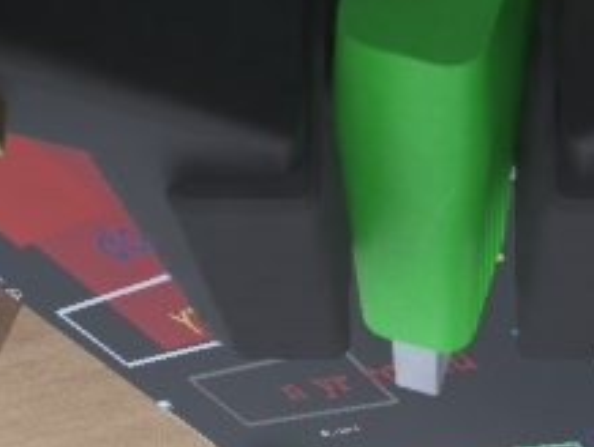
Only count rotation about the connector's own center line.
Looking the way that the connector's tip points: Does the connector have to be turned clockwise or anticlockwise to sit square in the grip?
anticlockwise
